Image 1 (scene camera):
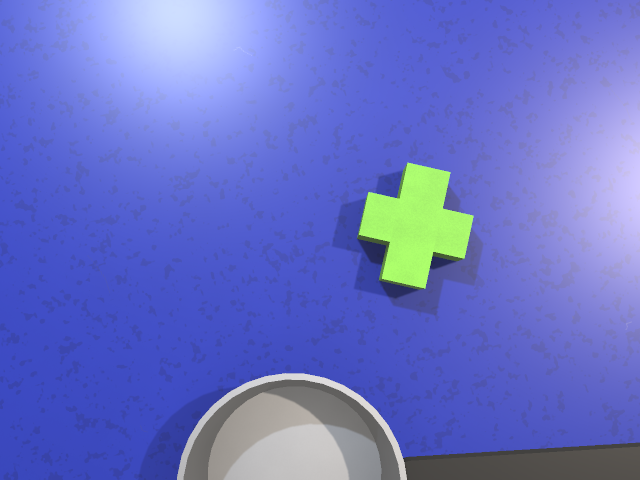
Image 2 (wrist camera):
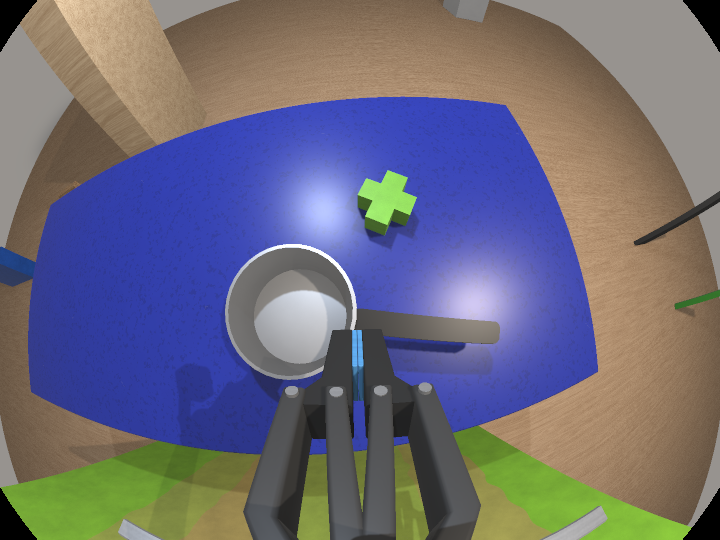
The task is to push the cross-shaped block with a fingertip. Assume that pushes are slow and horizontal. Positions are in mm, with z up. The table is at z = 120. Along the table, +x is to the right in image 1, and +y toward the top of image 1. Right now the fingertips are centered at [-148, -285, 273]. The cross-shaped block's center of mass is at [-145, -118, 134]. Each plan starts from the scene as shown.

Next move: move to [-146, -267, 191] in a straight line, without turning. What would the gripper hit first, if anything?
Nothing

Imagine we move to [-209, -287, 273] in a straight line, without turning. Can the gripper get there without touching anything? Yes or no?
Yes

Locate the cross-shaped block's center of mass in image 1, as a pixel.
[413, 227]
